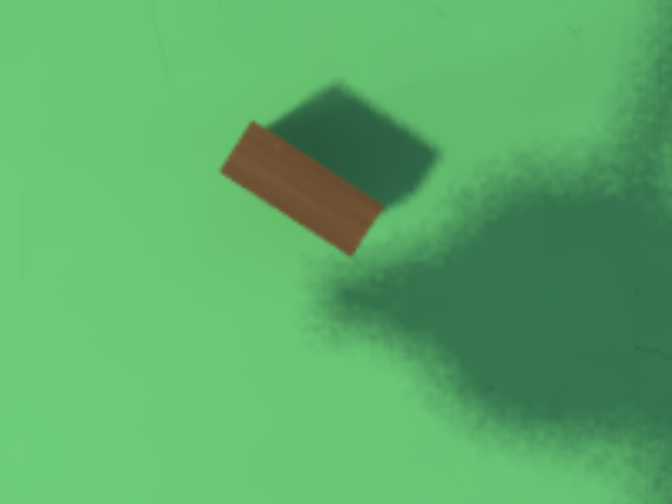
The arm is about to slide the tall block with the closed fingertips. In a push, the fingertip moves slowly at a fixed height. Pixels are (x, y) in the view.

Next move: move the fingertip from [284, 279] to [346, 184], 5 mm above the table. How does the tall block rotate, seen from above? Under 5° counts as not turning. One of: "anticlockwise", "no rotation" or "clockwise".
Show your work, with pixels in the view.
In the view, it goes mostly up.
The center of mass is at [299, 186].
The push's line passes right of the center of mass.
Pushing up, right of the center of mass, turns it counterclockwise.
Answer: anticlockwise
